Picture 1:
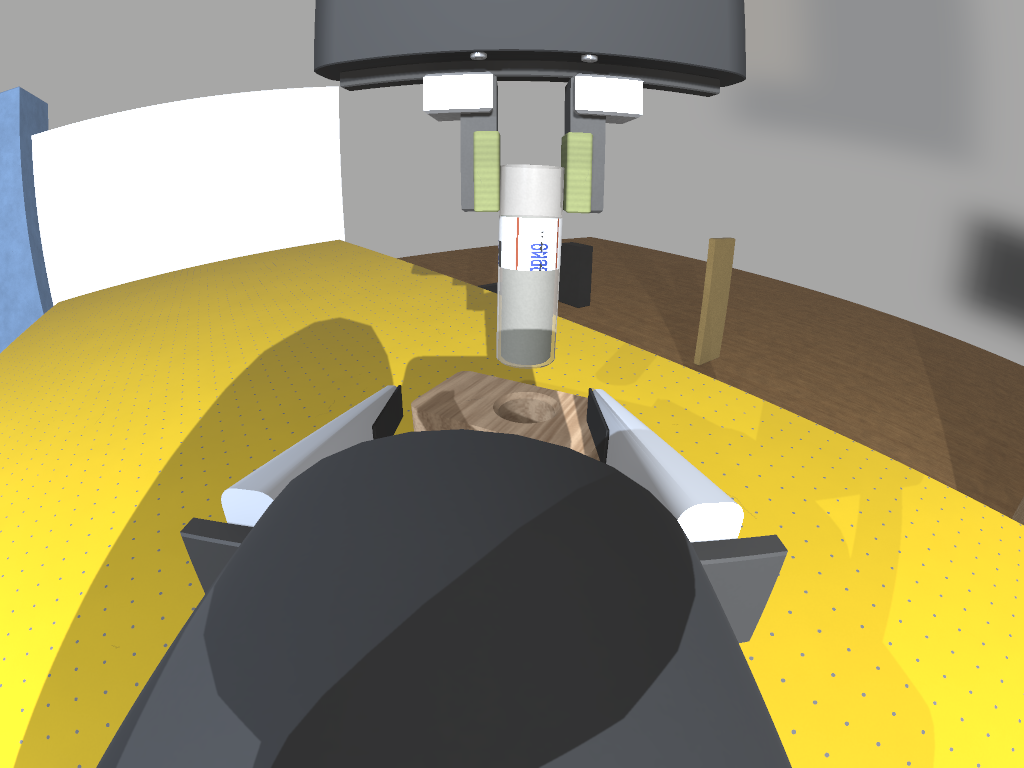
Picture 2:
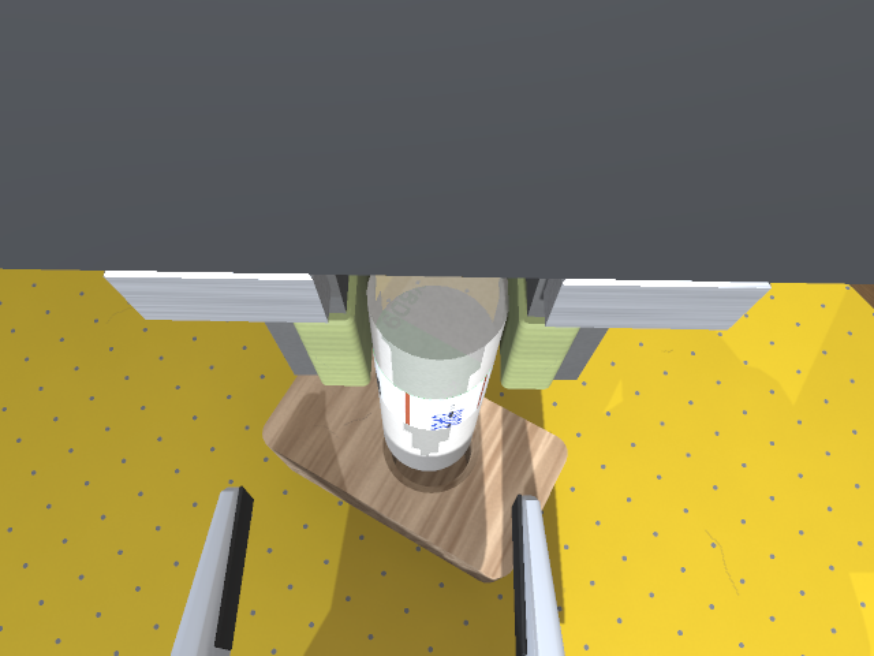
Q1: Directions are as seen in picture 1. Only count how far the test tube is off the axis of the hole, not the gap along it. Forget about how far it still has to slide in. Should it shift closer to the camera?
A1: No
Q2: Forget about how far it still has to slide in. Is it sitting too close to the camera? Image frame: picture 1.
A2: Yes
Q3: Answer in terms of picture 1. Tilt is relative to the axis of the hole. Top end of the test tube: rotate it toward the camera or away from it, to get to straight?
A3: Toward
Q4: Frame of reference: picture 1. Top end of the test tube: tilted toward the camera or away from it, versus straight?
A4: Away
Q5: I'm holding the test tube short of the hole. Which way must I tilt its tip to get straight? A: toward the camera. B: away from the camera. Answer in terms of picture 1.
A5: B
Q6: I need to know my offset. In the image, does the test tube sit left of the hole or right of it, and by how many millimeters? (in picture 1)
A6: Left of it, 0.7 mm
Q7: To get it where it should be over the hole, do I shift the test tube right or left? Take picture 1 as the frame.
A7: right
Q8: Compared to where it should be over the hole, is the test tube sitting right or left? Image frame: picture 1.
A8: left
